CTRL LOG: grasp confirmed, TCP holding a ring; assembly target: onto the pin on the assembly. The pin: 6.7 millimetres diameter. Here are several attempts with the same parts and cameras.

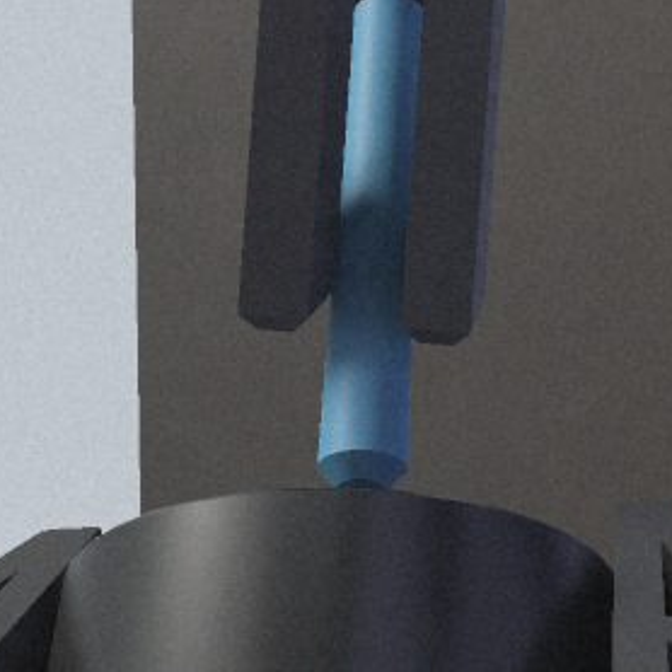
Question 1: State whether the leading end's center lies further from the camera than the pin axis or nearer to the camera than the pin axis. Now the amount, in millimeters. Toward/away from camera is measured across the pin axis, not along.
0.1 mm nearer
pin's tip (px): (361, 488)
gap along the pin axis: 7.8 mm

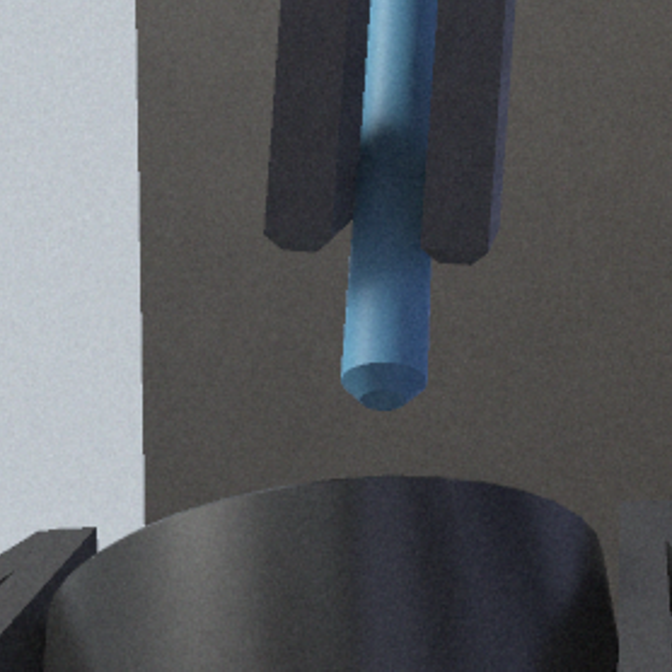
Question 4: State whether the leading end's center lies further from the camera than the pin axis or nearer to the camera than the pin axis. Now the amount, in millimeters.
0.1 mm nearer
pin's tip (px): (383, 400)
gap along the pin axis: 14.8 mm

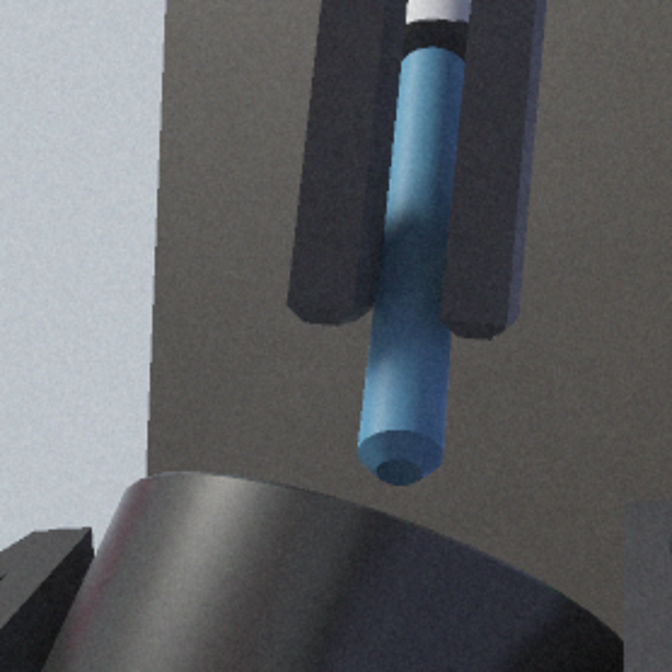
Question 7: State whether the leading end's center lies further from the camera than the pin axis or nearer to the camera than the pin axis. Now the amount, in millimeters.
1.9 mm nearer
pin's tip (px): (398, 472)
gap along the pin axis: 11.0 mm

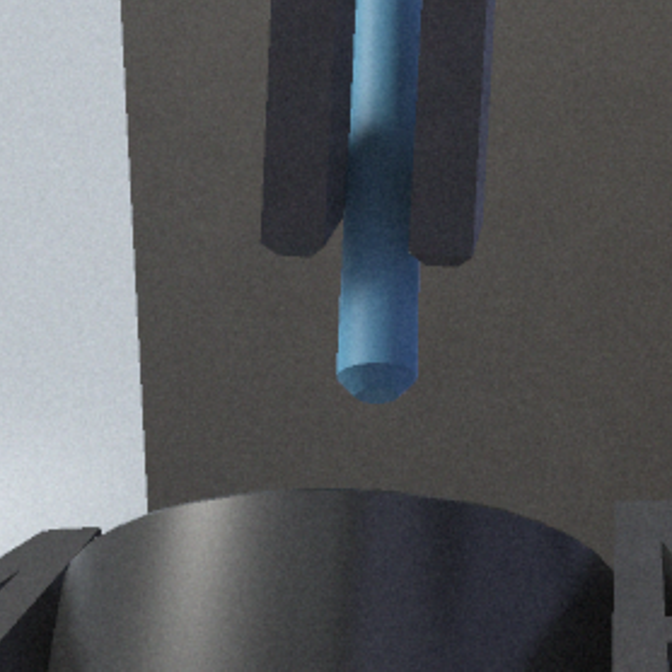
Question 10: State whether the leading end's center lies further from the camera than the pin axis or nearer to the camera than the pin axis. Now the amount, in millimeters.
9.8 mm nearer
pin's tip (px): (376, 395)
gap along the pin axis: 18.2 mm

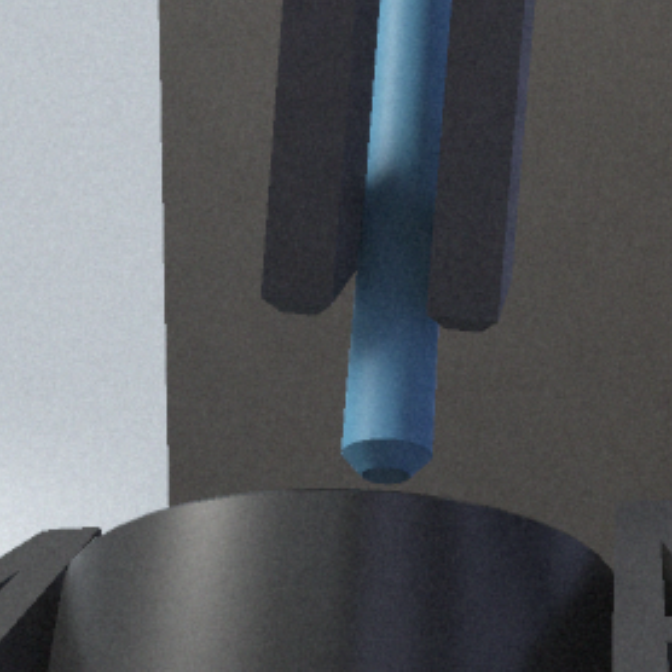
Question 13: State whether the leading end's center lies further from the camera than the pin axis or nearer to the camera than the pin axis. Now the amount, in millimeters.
2.0 mm further
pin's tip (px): (385, 475)
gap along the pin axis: 8.0 mm

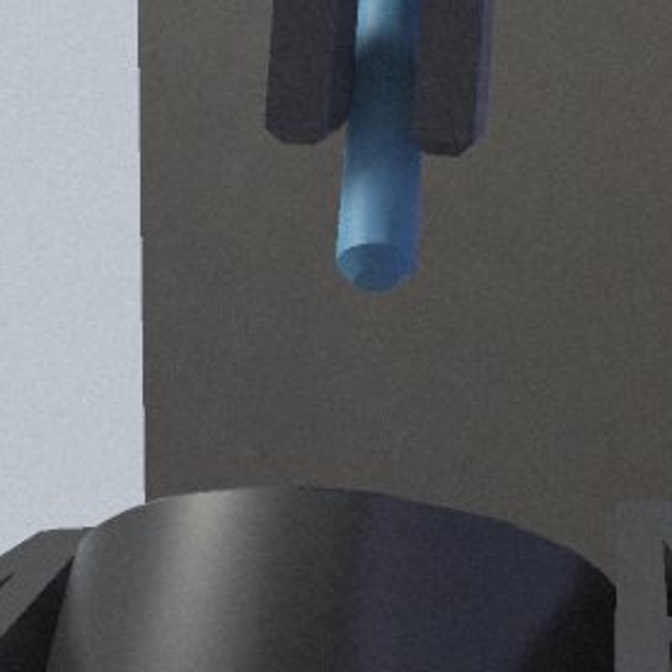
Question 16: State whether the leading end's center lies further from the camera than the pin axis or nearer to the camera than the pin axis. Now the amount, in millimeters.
2.1 mm nearer
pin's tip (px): (375, 280)
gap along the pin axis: 26.4 mm

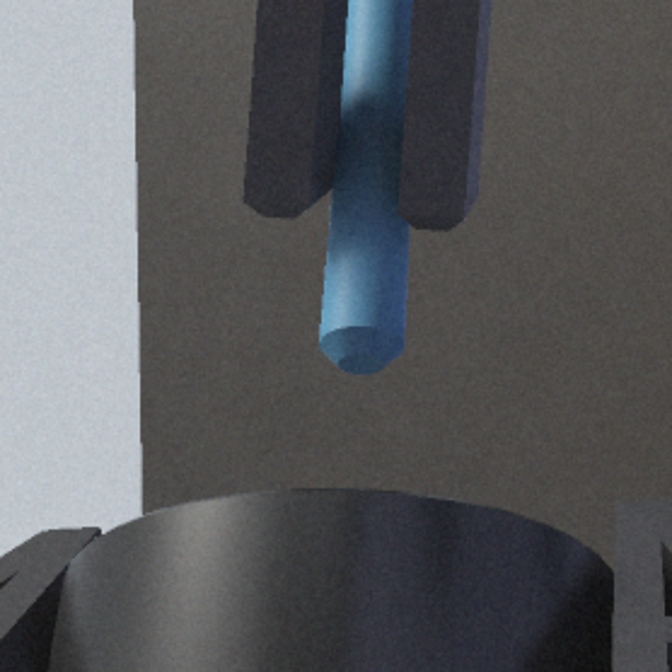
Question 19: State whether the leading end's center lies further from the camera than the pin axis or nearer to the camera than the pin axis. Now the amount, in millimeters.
0.0 mm
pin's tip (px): (360, 364)
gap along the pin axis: 17.8 mm

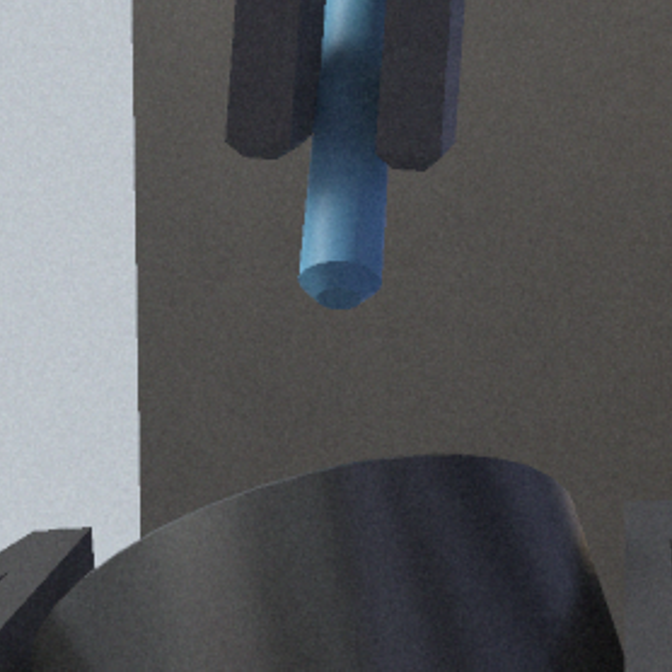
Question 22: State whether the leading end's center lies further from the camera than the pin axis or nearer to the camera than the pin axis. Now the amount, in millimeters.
0.2 mm further
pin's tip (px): (338, 299)
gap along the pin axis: 23.4 mm
